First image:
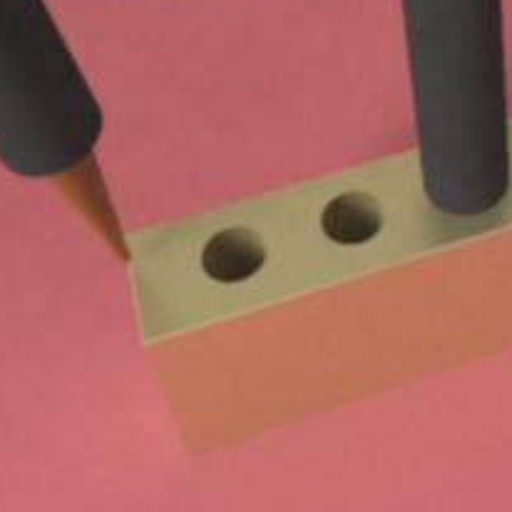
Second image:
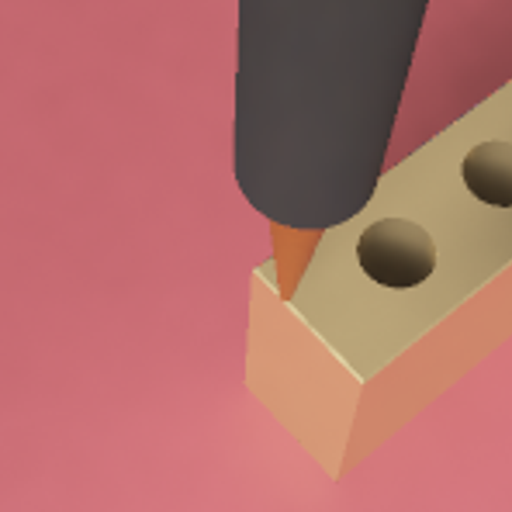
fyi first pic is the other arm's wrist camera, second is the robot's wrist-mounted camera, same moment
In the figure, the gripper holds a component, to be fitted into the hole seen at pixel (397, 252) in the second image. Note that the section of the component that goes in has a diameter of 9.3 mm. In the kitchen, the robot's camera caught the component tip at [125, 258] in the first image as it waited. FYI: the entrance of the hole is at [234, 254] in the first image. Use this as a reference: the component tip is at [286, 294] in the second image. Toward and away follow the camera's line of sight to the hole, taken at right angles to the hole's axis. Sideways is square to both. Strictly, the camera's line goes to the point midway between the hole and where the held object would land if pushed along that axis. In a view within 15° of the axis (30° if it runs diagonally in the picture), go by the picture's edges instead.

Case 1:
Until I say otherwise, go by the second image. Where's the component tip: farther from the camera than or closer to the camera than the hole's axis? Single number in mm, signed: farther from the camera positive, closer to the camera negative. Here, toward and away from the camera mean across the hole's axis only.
-10.8
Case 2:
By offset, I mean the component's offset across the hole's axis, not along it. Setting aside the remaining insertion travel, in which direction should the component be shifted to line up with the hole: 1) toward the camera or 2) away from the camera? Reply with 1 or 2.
2
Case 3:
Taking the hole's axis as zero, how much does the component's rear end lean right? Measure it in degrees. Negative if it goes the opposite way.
+1
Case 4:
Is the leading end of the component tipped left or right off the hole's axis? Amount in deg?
Left, 1 degree
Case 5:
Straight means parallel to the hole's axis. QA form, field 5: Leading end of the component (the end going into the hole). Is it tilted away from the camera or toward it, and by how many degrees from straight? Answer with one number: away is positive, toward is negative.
7°
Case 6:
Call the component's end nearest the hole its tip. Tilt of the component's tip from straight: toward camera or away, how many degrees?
Away, 7°
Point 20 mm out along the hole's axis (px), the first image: [213, 182]
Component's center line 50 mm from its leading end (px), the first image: [23, 88]
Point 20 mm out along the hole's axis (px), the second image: [418, 173]
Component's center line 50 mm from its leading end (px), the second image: [315, 110]
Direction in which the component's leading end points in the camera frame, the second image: [-0.14, 0.29, 0.95]
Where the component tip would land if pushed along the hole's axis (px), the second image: [285, 302]
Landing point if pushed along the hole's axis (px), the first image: [128, 265]
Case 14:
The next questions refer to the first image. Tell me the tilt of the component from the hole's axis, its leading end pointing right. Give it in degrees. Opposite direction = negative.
+5
